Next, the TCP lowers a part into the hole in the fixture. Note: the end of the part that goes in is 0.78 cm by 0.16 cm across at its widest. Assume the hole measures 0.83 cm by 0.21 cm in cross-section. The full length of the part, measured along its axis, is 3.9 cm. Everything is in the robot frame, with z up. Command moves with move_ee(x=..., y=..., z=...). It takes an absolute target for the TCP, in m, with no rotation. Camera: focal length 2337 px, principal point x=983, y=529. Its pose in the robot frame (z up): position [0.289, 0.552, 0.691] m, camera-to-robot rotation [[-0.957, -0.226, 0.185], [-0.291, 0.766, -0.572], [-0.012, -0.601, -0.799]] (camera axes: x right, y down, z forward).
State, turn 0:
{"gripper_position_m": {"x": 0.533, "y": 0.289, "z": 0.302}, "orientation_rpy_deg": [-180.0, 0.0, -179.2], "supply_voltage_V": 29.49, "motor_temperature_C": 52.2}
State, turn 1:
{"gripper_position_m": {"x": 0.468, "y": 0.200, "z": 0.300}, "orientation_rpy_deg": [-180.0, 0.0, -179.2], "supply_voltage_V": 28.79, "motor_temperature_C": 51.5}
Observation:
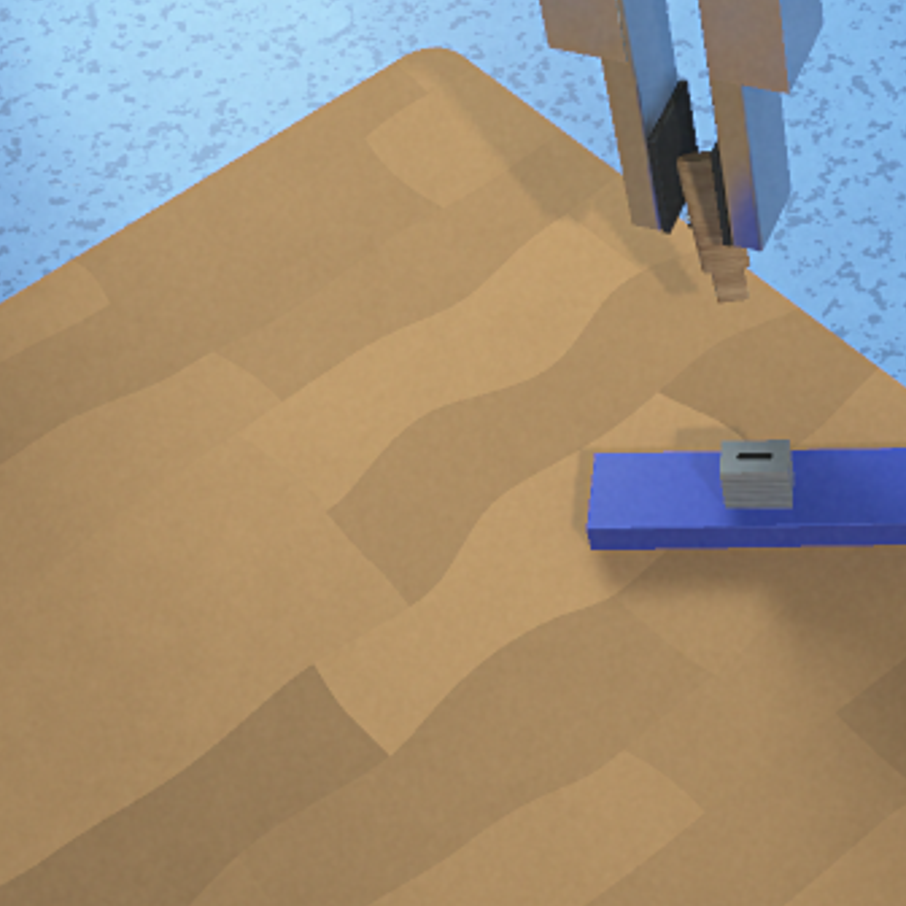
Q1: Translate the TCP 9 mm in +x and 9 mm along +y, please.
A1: move_ee(x=0.477, y=0.209, z=0.300)

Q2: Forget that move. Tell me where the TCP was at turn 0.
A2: {"x": 0.533, "y": 0.289, "z": 0.302}
